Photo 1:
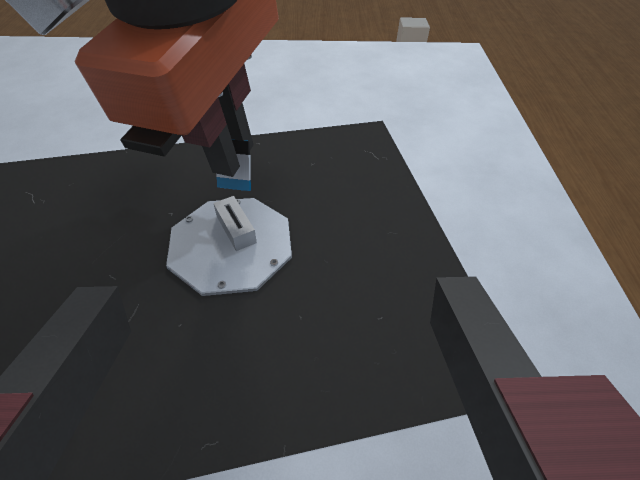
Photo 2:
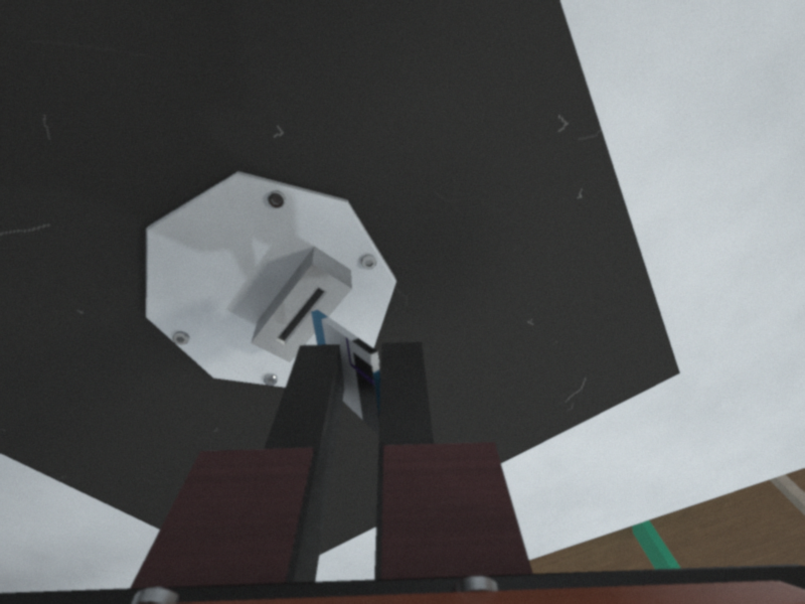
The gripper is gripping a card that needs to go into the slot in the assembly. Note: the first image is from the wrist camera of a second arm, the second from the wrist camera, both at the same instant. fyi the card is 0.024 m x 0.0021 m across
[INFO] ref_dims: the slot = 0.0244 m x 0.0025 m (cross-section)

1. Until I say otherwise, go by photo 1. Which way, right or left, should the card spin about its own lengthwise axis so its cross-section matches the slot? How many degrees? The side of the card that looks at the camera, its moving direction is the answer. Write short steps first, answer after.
Across its leading end, its midline runs from (217, 187) to (250, 190)
Matched to the slot, that would run from (227, 185) to (240, 192)
So it's rolled about 41° right
Answer: Left, 41°
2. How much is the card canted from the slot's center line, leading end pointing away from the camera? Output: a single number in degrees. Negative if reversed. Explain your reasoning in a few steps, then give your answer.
If it were straight, the card would be seen about 48° from end-on
It's seen about 77° from end-on
Its rear end leans 77 - 48 = 29° away from the camera, so its leading end points towards the camera
Answer: -29
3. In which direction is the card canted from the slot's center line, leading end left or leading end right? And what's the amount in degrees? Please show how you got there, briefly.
Leading end at (233, 189)
30 mm back along its center line: (232, 142)
If it were straight, that would be at (226, 152)
The difference has a component of 7.6 px right
At about 1.63 px/mm, that's 7.6 / 1.63 = 4.7 mm
Its rear end leans asin(4.7 / 30) = 9° that way, so its leading end points left
Answer: Left, 9°
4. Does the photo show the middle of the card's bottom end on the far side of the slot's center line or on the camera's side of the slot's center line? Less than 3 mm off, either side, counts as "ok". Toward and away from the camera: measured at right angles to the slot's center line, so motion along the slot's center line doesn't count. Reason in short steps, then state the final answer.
Photo 1: leading end at (233, 189), slot at (233, 216)
Photo 2: leading end at (320, 346), slot at (300, 316)
Let g be the gap along the axis, d the offset away from photo 1's camera, and s the offset to the right in photo 1
s ≈ 3.7 mm
In photo 1 it looks 17.5 mm out along the axis: 0.7 g + 0.71 d - 0.01 s = 17.5
In photo 2 it looks 8.1 mm out along the axis: 0.55 g - 0.63 d + 0.54 s = 8.1
Solving: g = 18.5 mm, d = 6.5 mm
Answer: Far side
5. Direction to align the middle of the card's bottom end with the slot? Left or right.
Left
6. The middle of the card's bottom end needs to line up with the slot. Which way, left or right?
Left
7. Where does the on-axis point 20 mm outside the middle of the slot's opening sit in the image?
(229, 194)
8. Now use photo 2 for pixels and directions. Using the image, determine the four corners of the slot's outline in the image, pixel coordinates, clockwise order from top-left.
(318, 288), (324, 292), (283, 342), (277, 339)
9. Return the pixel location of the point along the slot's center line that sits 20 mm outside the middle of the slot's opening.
(295, 354)
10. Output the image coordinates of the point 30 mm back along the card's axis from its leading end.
(374, 392)
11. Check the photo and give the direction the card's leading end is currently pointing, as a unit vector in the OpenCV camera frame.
[-0.59, -0.28, 0.76]
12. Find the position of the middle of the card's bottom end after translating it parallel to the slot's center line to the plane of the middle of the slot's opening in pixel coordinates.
(322, 313)
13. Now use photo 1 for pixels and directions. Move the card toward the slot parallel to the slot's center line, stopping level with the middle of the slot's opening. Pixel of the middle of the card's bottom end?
(237, 208)
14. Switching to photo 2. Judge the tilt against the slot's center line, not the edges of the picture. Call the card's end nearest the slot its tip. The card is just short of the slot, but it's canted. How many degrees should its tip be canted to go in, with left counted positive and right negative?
-26°
